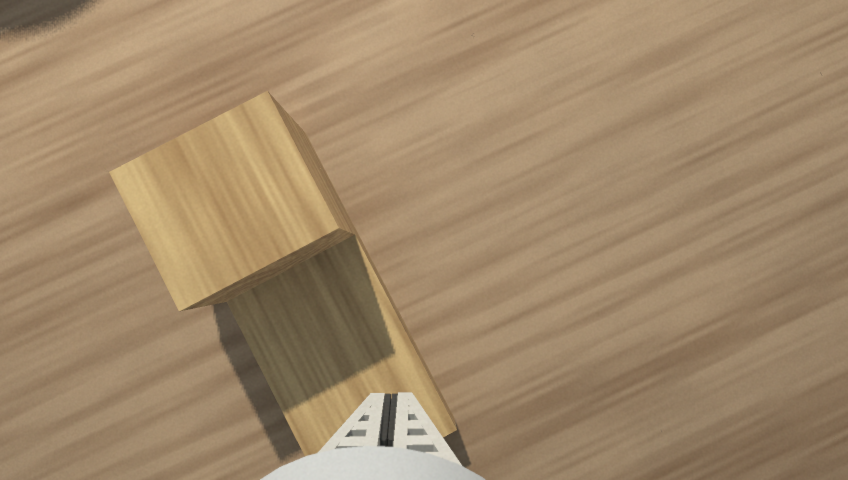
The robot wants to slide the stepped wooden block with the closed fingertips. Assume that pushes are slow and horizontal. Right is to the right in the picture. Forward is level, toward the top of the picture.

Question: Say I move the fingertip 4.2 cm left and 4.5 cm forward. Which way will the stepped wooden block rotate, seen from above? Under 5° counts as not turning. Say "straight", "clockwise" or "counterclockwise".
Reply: straight

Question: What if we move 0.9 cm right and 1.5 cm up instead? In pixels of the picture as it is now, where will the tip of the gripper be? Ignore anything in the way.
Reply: (422, 414)
